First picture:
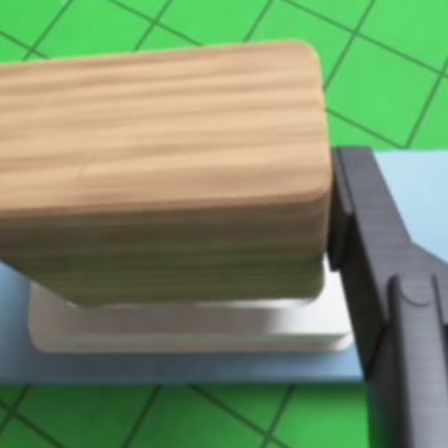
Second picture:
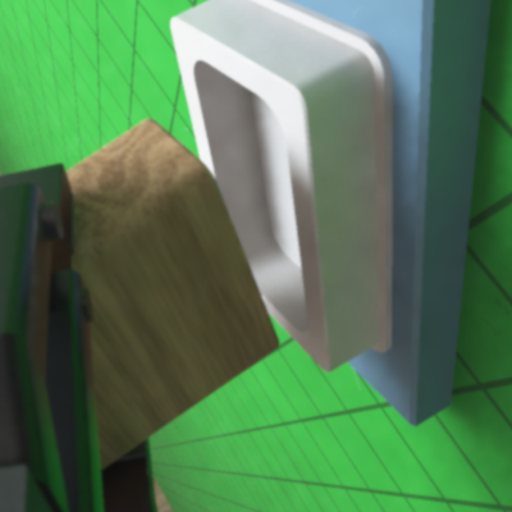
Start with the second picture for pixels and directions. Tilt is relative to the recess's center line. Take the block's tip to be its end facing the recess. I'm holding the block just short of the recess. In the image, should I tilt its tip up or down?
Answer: Down

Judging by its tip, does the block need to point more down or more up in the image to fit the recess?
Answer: down

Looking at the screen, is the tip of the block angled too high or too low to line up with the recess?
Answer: Too high

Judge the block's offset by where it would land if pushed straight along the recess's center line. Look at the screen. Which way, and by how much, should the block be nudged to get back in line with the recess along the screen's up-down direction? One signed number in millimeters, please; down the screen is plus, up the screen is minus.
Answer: -3 mm

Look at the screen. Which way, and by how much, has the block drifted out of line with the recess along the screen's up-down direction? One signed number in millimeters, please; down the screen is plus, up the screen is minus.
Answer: +3 mm

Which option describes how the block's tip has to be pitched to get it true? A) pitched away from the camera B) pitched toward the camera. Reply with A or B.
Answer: A

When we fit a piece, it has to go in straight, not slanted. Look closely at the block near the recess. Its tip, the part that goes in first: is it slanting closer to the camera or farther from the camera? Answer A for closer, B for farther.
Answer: A

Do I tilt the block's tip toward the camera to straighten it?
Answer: No.

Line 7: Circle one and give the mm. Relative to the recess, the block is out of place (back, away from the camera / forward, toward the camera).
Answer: Forward, toward the camera, 3 mm

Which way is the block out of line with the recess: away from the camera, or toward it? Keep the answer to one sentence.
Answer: It is out of line toward the camera.

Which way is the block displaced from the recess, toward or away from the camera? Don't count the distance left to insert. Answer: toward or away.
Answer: toward
